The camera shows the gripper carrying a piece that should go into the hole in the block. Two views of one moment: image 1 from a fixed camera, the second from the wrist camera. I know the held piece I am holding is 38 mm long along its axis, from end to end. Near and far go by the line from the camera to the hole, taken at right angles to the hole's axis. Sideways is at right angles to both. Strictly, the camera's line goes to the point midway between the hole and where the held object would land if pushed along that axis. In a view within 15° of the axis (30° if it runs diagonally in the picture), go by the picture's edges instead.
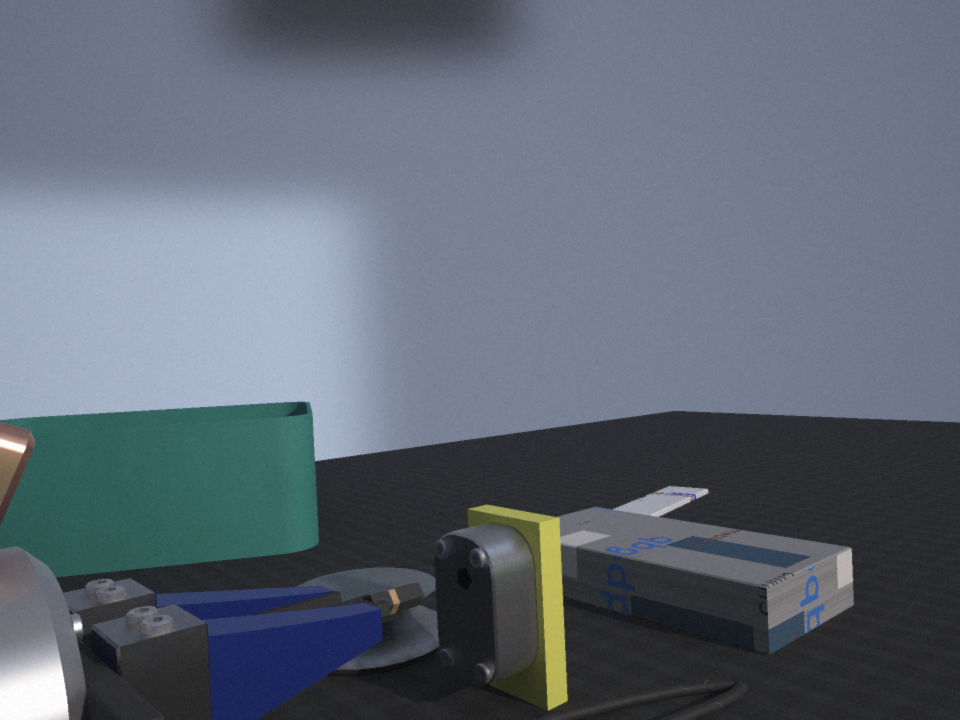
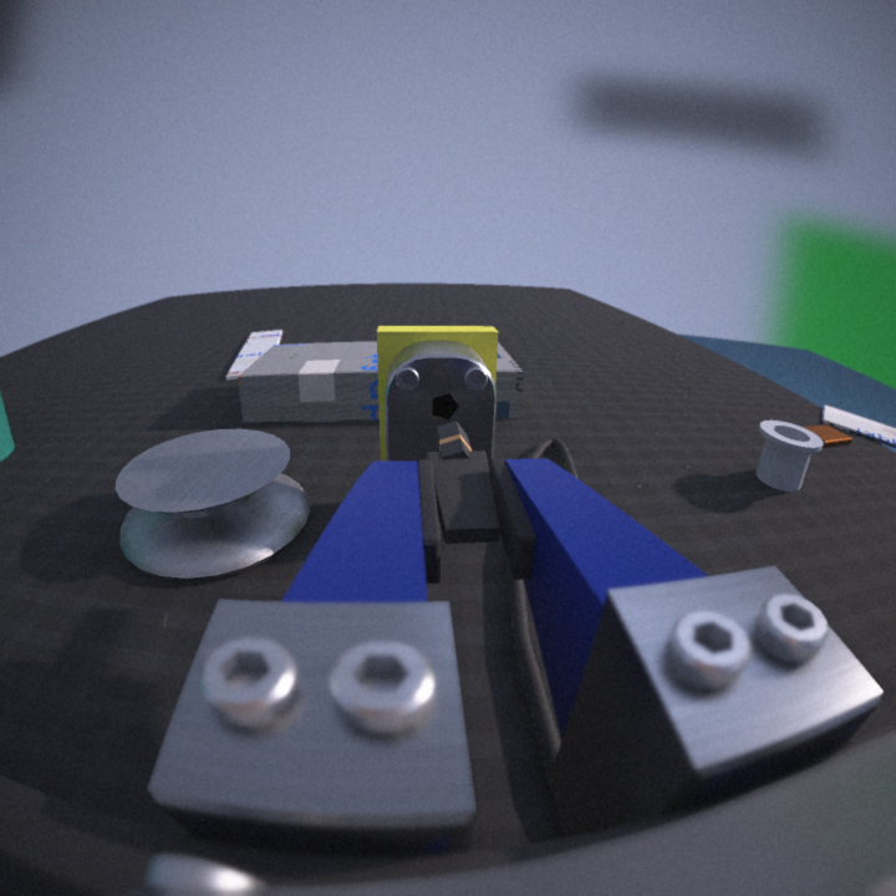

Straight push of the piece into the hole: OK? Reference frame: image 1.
Yes. It's lined up and straight, so push it straight in.
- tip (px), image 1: [417, 592]
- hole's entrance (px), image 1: [464, 578]
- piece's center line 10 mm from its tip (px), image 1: [387, 601]
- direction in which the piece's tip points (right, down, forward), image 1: [0.75, -0.05, 0.66]
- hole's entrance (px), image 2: [444, 406]
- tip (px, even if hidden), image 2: [450, 433]
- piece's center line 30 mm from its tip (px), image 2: [466, 507]
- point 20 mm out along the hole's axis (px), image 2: [451, 439]
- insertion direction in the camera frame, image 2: [-0.09, -0.41, 0.91]
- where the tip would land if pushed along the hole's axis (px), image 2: [444, 406]
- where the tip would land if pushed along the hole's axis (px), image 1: [464, 578]
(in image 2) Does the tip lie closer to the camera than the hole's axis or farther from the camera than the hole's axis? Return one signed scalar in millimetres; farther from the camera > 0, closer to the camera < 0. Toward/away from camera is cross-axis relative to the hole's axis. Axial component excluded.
0.0
